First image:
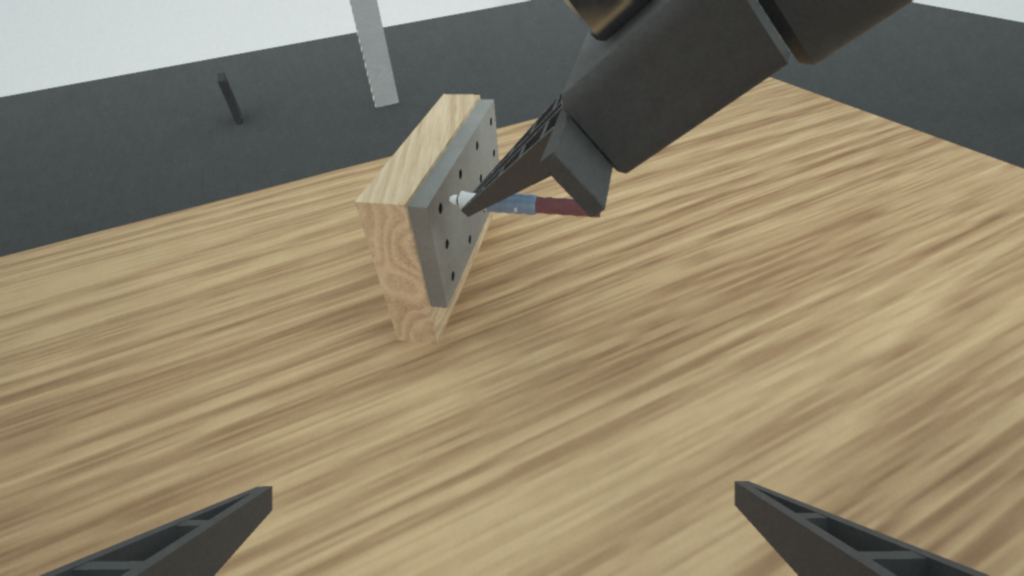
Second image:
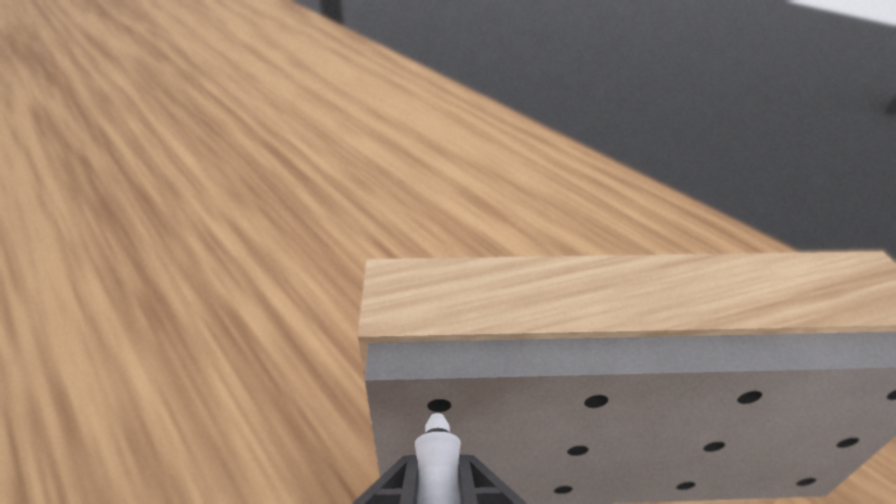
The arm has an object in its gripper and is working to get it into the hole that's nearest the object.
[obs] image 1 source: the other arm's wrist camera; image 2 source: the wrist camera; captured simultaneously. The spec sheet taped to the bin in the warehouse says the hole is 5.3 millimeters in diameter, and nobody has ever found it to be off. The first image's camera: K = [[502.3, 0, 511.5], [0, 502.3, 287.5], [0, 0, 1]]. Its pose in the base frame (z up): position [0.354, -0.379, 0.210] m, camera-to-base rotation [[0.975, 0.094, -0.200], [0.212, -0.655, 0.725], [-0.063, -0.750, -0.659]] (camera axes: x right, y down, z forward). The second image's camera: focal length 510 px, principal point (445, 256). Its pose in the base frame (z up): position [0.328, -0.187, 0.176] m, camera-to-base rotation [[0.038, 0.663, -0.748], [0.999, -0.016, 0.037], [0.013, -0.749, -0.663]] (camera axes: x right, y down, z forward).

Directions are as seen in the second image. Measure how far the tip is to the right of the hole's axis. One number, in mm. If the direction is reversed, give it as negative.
-0.5
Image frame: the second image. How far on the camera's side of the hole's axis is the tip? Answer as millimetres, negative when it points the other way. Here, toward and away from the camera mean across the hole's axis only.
5.9
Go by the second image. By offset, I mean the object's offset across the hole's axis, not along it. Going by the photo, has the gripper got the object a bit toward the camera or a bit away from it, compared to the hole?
A bit toward the camera, 5.9 mm.
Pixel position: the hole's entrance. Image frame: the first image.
(440, 208)
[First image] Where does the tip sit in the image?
(450, 199)
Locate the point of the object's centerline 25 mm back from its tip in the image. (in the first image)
(501, 202)
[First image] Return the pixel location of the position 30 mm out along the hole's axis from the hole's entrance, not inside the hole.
(500, 212)
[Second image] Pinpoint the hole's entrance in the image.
(439, 405)
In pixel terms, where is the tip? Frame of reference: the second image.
(437, 417)
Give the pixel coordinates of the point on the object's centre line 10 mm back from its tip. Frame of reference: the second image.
(438, 466)
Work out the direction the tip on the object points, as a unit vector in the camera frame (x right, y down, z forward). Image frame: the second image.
[-0.03, -0.66, 0.75]
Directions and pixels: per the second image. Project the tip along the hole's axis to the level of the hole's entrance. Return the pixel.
(436, 389)
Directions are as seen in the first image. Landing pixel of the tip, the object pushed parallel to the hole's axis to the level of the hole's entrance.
(438, 198)
